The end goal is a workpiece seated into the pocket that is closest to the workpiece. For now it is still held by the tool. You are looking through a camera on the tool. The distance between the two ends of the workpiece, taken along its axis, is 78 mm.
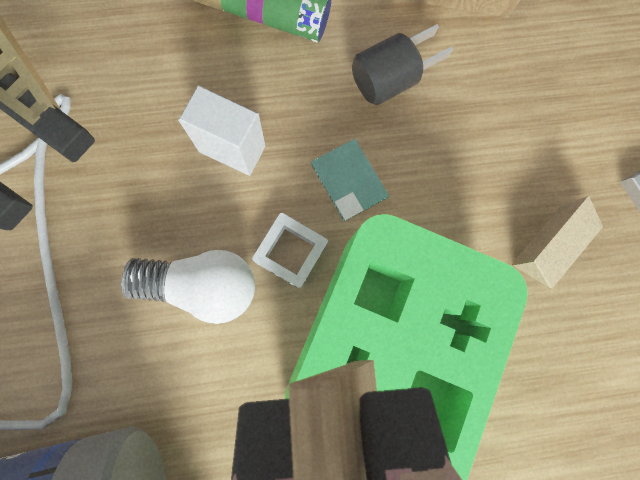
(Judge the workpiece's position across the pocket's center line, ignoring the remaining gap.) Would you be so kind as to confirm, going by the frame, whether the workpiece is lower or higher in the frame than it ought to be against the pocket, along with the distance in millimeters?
Lower, 0.8 mm
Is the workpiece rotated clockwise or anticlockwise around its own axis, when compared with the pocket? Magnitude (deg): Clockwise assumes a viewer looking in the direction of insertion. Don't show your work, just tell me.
Anticlockwise, 28°
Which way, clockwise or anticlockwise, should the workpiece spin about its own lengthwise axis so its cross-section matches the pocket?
Clockwise
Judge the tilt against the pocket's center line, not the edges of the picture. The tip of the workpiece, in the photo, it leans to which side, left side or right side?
right
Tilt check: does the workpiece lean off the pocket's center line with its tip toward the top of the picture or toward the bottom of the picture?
Down
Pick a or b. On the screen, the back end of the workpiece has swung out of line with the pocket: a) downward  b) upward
b
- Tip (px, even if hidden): (367, 392)
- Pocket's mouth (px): (351, 375)
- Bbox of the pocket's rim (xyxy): [332, 345, 370, 405]
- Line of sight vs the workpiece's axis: 7°
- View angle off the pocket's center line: 12°
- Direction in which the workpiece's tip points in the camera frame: [0.18, 0.24, 0.95]
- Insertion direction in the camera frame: [-0.05, 0.15, 0.99]
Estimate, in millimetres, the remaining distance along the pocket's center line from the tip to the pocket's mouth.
Can't tell exactly when looking along the axis: about 14 to 30 mm. A look from the side would help.
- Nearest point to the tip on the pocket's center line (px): (362, 390)
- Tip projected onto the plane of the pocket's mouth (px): (355, 377)
